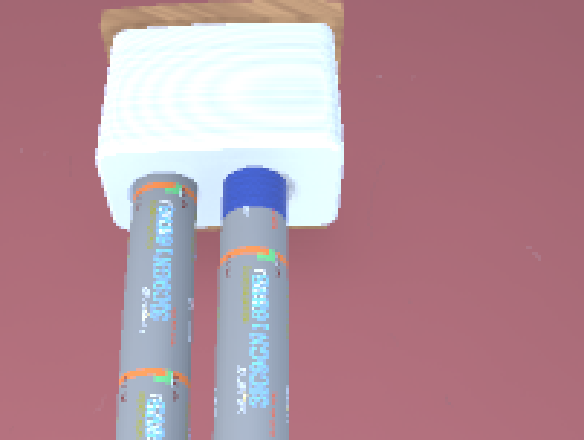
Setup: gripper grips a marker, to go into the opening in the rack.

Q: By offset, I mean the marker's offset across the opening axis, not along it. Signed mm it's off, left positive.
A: 2 mm

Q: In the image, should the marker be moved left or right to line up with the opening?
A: Right

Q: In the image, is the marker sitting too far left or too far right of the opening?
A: Left

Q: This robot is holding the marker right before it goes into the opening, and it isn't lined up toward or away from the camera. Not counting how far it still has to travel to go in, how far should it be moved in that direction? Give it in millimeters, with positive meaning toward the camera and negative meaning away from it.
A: -3 mm
